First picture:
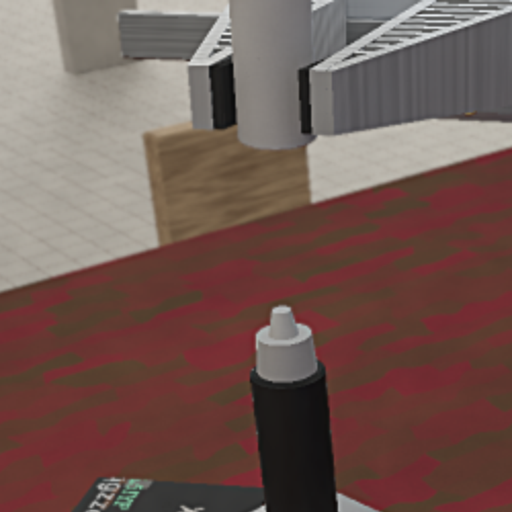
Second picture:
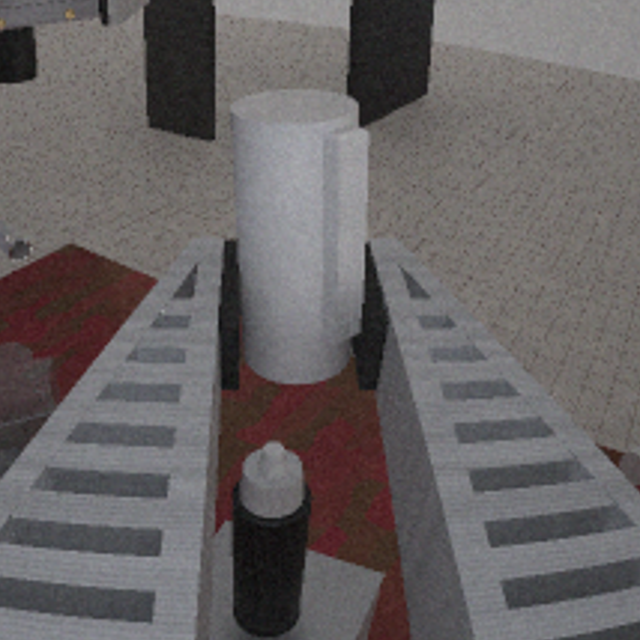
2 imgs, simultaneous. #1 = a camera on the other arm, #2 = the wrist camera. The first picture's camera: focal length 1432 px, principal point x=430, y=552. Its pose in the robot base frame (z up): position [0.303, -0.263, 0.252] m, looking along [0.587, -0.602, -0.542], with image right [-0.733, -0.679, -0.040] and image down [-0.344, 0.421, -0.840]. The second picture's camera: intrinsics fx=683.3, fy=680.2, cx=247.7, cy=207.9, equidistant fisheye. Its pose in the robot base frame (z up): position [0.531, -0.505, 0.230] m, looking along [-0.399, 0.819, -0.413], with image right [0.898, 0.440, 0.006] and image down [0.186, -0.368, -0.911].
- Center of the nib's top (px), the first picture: x=281, y=310
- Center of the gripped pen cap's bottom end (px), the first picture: x=277, y=138
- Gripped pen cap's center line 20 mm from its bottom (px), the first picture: x=271, y=25
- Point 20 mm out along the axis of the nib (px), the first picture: x=270, y=207
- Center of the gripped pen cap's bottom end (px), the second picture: x=297, y=352
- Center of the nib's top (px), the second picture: x=273, y=448
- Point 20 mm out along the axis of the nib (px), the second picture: x=277, y=357
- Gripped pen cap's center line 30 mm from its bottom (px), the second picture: x=294, y=140
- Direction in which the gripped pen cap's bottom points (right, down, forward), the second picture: [0.04, 0.91, 0.41]
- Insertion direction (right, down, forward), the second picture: [-0.01, 0.91, 0.41]
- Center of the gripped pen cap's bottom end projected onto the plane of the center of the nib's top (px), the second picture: x=288, y=495
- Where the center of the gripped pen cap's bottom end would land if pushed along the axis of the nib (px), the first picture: x=292, y=286

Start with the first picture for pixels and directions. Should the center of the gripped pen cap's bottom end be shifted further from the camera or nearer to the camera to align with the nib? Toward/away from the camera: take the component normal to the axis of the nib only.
Nearer

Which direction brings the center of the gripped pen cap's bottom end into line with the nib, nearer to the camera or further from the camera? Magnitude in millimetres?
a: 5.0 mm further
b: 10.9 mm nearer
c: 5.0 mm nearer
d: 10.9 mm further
b

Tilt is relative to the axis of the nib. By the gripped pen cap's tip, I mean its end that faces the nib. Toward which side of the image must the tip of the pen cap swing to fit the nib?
Right

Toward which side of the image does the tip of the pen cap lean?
Left
